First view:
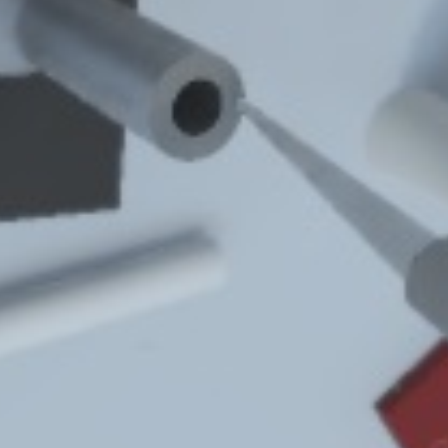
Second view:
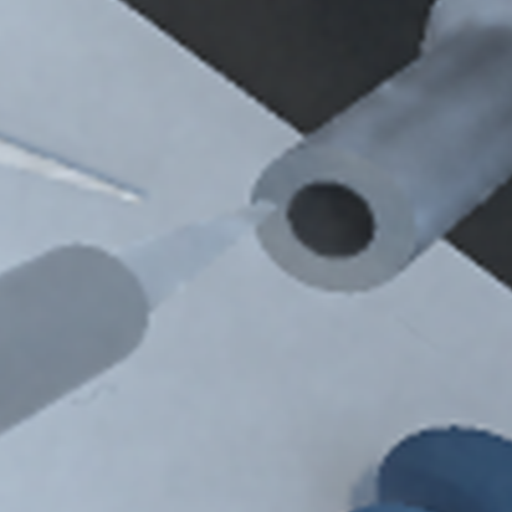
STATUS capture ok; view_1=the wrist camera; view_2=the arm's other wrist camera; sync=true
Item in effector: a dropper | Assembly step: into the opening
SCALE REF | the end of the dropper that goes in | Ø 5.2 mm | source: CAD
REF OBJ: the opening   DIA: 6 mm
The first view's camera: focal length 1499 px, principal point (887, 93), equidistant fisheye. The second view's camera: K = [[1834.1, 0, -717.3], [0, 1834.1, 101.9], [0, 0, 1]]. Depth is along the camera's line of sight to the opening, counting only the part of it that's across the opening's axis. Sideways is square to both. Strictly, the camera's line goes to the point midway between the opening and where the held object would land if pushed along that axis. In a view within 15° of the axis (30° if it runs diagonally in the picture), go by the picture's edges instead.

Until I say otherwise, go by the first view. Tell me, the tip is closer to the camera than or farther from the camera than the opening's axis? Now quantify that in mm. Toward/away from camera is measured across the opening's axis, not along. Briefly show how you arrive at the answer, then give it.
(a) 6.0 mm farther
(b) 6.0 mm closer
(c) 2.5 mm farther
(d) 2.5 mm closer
The first view: tip at (237, 99), opening at (197, 107)
The second view: tip at (268, 206), opening at (330, 220)
Let g be the gap along the axis, d the offset away from the first view's camera, and s the offset downward in the first view
s ≈ -2.6 mm
In the first view it looks 3.1 mm out along the axis: 0.58 g + 0.82 d + 0.01 s = 3.1
In the second view it looks 2.3 mm out along the axis: 0.49 g - 0.29 d - 0.82 s = 2.3
Solving: g = 1.8 mm, d = 2.5 mm
=> c
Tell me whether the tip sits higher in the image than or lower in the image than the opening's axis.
higher
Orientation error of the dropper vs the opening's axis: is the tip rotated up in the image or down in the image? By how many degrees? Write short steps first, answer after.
Tip at (237, 99)
30 mm back along its center line: (414, 252)
If it were straight, that would be at (420, 198)
The difference has a component of 50.9 px down in the image
At about 11.5 px/mm, that's 50.9 / 11.5 = 4.4 mm
Its tail end leans asin(4.4 / 30) = 8° that way, so its tip points up in the image
=> up, 8°
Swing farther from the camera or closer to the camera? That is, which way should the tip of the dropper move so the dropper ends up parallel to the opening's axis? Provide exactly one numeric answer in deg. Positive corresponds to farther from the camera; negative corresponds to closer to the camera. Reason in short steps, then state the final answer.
Tip at (237, 99)
30 mm back along its center line: (414, 252)
If it were straight, that would be at (420, 198)
The difference has a component of 23.9 px farther from the camera
At about 8.23 px/mm, that's 23.9 / 8.23 = 2.9 mm
Its tail end leans asin(2.9 / 30) = 6° that way, so its tip points closer to the camera
=> 6
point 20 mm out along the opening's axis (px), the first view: (308, 170)
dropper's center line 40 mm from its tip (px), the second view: (38, 330)
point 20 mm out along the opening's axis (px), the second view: (206, 317)
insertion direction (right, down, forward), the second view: [0.75, -0.28, 0.60]
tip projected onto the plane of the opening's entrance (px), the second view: (279, 198)
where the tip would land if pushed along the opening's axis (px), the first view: (228, 94)
